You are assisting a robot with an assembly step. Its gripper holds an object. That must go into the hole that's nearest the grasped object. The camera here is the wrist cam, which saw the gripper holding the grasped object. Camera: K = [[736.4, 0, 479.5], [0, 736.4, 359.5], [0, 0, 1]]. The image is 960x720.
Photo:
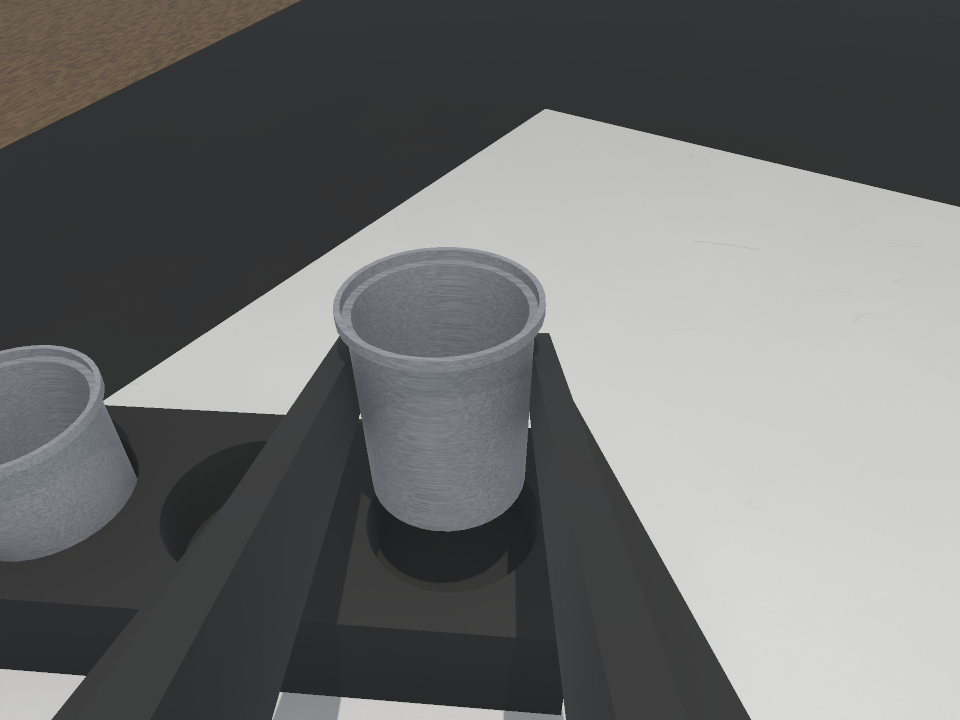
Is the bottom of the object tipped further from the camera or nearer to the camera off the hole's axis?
nearer

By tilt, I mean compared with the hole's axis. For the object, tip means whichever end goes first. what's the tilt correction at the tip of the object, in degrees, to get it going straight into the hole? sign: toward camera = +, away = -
-3.4°

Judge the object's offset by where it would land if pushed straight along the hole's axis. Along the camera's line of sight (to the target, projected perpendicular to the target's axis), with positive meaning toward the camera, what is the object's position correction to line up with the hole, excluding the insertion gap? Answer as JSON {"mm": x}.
{"mm": 5.9}

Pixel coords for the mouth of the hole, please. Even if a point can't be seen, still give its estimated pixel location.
(453, 515)

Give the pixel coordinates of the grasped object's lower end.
(449, 471)

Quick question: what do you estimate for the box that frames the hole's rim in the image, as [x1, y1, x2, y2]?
[366, 451, 539, 592]

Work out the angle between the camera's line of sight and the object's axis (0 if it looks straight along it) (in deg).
44.4°

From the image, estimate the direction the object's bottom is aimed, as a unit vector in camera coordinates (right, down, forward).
[0.01, 0.80, 0.60]

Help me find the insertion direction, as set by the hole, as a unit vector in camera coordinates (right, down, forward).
[0.01, 0.76, 0.65]

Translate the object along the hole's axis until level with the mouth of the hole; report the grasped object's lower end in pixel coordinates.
(450, 491)
